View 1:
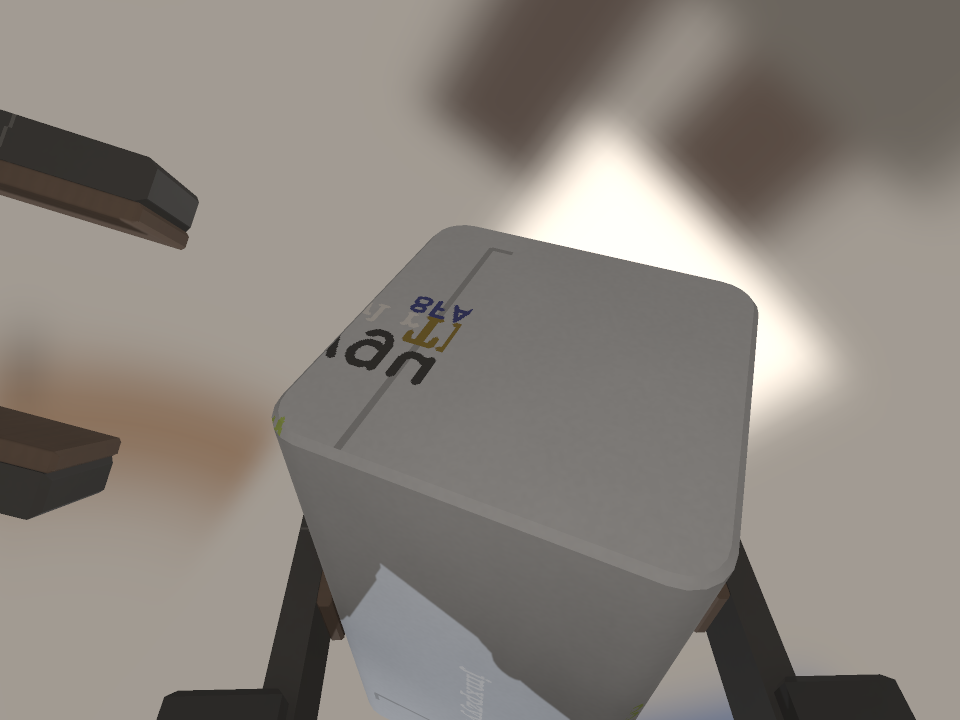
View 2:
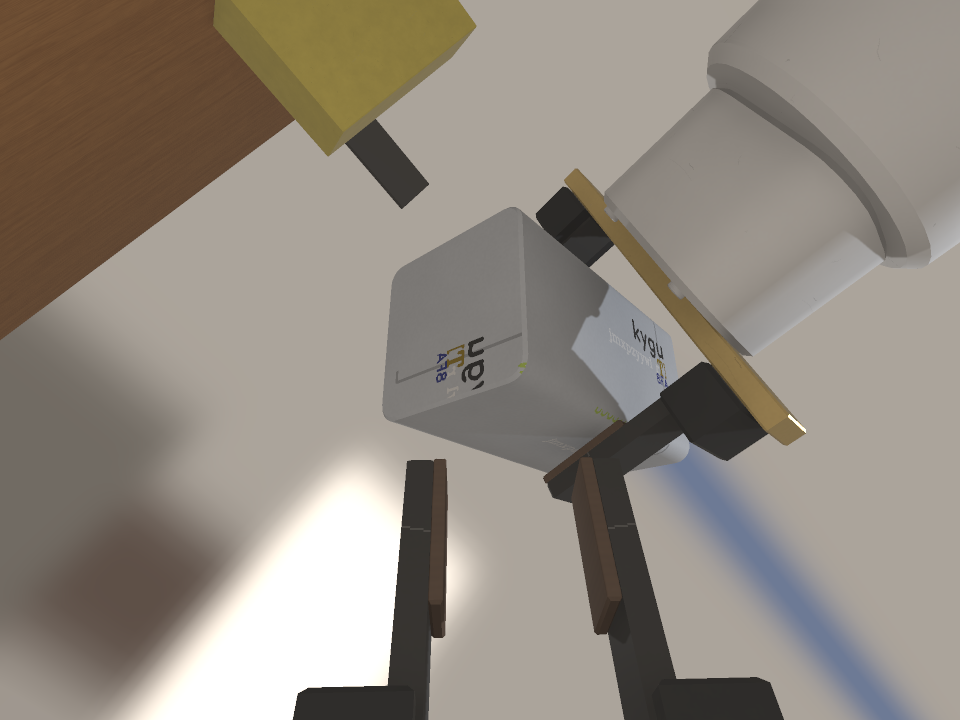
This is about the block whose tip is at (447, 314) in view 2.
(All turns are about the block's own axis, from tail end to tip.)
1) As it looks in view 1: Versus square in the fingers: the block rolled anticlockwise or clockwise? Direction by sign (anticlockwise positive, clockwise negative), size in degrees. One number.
-24
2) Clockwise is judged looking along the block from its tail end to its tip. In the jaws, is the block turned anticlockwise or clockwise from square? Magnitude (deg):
24° anticlockwise
